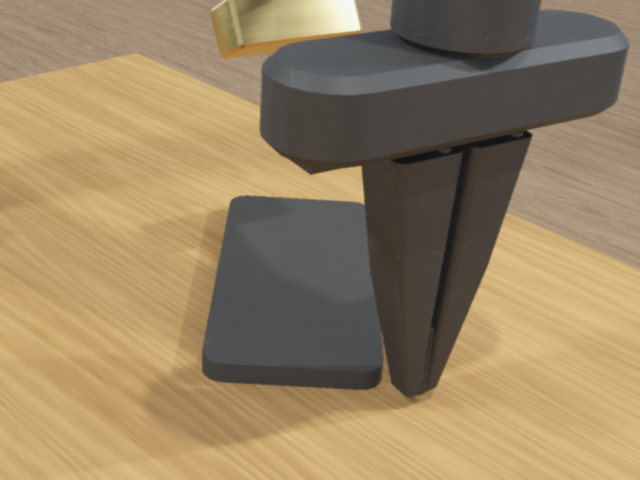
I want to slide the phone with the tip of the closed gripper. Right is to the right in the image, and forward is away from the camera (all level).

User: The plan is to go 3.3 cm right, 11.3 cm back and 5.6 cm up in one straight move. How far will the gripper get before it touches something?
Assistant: All the way
